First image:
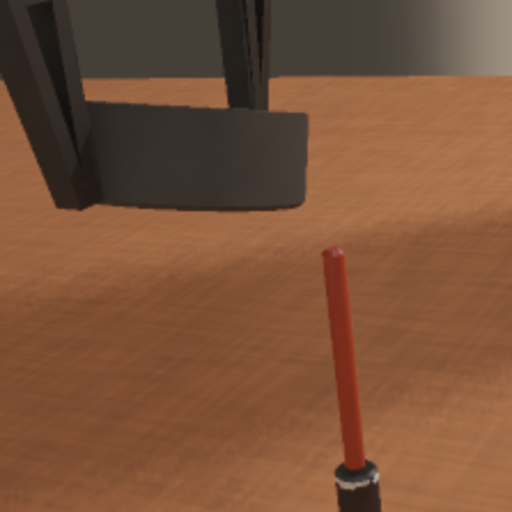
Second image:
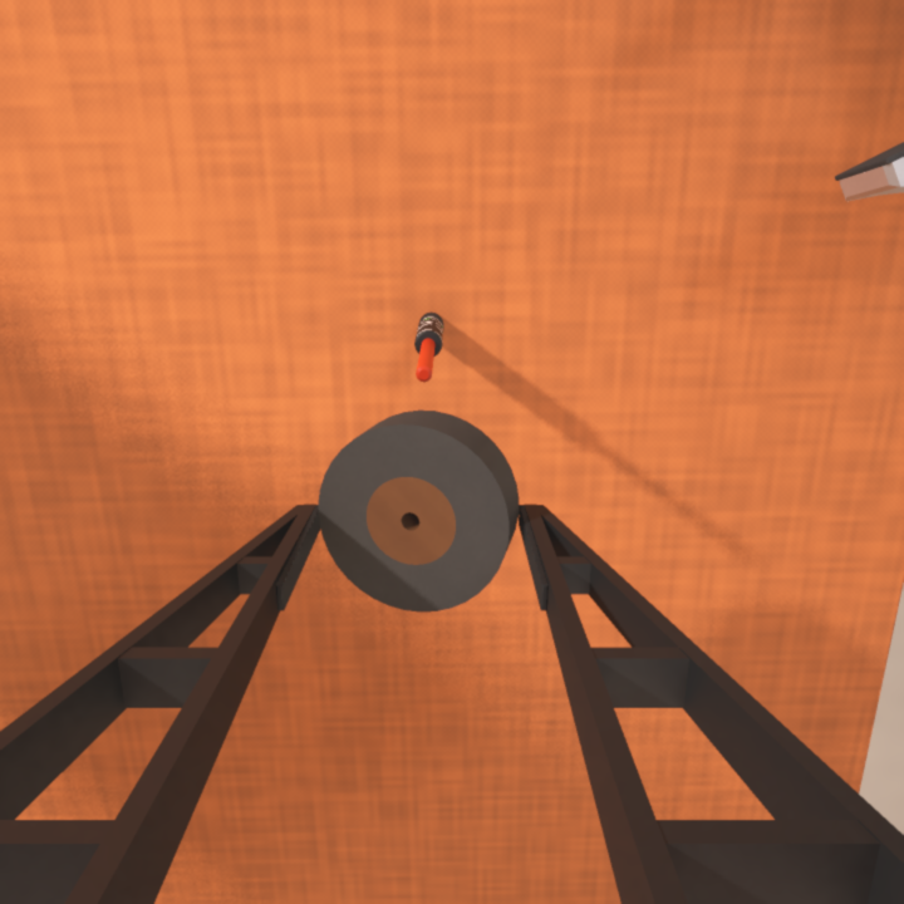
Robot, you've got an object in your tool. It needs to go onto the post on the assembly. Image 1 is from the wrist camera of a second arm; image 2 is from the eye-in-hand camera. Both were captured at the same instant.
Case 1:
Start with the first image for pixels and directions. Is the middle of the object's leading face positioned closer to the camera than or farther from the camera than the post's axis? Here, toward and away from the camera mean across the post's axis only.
Farther
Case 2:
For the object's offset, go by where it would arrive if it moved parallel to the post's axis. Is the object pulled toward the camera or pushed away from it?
pushed
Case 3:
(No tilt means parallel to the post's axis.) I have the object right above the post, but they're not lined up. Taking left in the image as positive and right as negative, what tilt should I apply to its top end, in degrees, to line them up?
10°
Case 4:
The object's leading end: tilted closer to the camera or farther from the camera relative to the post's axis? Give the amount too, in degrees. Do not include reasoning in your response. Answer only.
Closer, 11°
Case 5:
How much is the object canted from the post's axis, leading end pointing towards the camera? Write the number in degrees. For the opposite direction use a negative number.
11
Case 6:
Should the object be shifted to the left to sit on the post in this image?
No
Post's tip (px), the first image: (332, 248)
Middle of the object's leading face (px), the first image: (181, 199)
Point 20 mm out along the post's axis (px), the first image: (318, 112)
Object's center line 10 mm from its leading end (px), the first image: (181, 132)
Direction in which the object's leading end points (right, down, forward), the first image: [-0.05, 0.94, 0.33]
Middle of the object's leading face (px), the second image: (429, 498)
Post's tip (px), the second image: (423, 374)
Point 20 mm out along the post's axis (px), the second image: (420, 397)
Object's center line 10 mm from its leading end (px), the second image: (416, 514)
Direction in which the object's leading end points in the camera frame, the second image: [0.25, -0.26, 0.93]
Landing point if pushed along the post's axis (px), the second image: (430, 487)
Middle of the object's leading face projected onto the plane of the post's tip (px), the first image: (188, 240)
